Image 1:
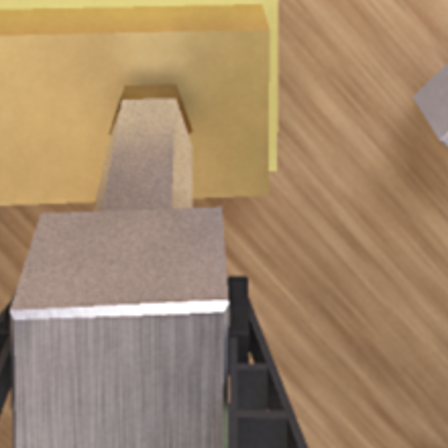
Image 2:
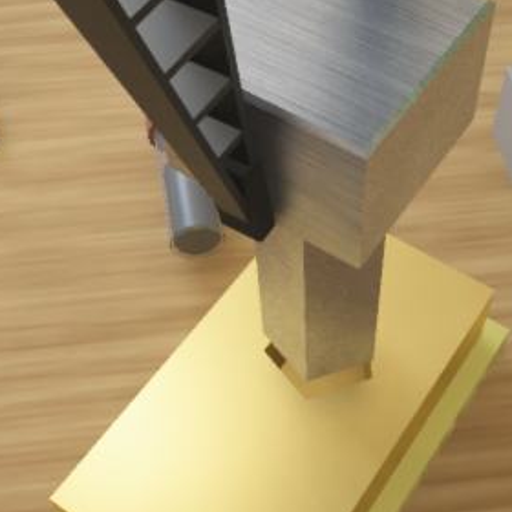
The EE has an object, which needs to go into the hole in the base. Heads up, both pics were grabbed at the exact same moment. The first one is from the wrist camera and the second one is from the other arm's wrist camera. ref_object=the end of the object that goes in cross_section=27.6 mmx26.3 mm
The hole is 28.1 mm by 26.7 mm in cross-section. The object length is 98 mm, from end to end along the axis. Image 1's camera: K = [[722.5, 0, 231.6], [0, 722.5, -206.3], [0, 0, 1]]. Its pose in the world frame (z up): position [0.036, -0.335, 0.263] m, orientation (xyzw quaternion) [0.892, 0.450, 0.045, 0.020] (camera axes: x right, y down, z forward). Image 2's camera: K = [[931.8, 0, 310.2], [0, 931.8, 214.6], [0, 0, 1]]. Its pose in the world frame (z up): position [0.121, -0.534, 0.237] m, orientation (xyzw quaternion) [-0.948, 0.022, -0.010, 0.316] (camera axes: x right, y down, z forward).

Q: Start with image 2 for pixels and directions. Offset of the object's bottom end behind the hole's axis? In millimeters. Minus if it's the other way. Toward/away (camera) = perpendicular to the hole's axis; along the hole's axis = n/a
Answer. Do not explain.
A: 0.0
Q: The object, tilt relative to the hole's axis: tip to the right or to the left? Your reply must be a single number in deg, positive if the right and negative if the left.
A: +1
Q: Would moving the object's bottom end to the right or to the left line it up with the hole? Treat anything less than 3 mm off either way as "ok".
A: ok
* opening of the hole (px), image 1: (150, 119)
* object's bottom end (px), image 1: (149, 134)
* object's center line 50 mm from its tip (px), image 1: (138, 239)
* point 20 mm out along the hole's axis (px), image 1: (147, 153)
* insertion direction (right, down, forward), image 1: [-0.06, -0.08, 1.00]
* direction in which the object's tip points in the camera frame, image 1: [-0.06, -0.07, 1.00]
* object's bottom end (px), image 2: (322, 330)
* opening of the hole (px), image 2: (322, 348)
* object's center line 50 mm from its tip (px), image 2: (323, 204)
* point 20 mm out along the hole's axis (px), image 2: (323, 307)
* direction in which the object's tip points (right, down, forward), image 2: [0.01, 0.60, 0.80]
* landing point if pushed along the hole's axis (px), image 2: (321, 348)
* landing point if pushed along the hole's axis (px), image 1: (150, 119)
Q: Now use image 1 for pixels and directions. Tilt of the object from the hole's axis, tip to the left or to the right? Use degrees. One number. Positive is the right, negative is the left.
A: 0
